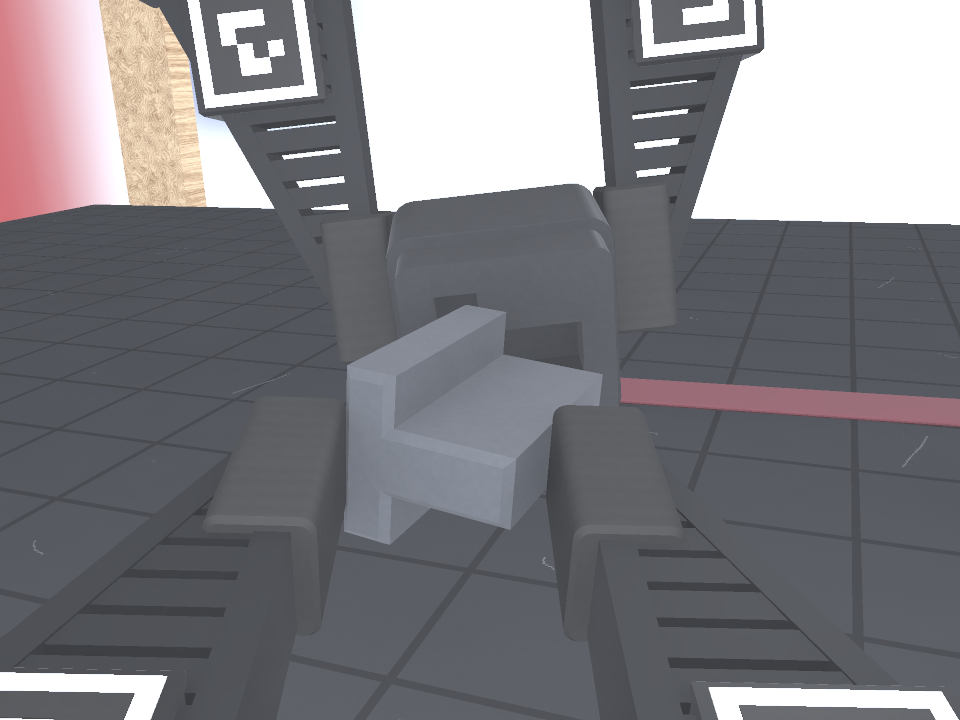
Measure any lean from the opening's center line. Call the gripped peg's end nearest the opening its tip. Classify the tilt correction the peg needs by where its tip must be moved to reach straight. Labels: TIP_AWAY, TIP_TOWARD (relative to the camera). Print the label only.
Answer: TIP_TOWARD

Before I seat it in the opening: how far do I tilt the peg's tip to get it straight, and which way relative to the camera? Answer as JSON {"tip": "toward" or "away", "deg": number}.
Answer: {"tip": "toward", "deg": 14}

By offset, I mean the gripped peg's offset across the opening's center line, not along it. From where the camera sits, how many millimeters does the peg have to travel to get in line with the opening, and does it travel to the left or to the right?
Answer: 1.8 mm, to the left

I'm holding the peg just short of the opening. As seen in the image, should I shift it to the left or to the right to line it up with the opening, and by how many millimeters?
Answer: To the left, 1.8 mm

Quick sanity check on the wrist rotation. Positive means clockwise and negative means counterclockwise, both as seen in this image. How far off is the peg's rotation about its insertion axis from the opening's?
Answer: 8°

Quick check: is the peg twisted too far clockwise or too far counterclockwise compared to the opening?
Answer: clockwise

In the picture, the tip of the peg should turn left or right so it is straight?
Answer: left

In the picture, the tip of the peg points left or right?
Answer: right

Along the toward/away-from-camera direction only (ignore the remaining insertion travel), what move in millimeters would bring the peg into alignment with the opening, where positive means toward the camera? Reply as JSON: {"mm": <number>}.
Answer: {"mm": 2.1}

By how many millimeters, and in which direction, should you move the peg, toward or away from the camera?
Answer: 2.1 mm toward the camera

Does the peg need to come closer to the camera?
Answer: Yes.
